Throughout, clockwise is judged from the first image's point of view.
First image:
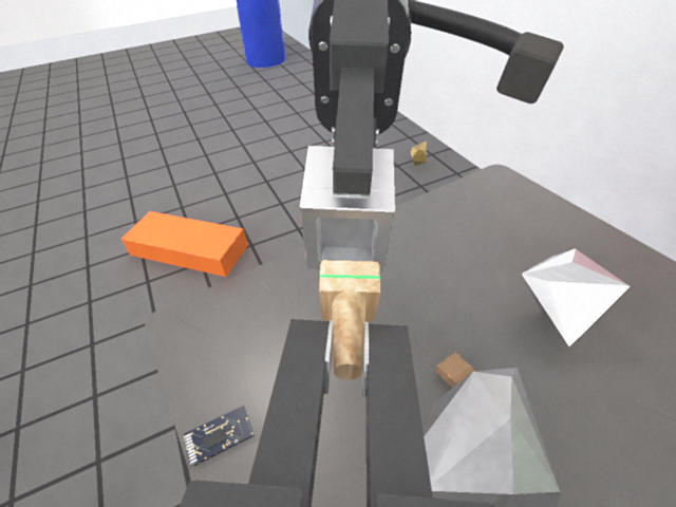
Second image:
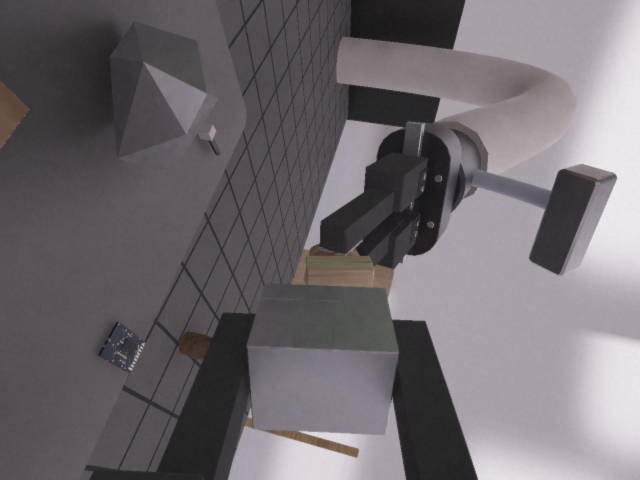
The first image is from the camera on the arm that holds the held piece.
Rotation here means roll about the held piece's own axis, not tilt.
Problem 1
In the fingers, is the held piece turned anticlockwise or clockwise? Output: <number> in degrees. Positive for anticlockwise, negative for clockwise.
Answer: 0

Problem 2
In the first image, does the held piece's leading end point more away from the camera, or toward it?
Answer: Away
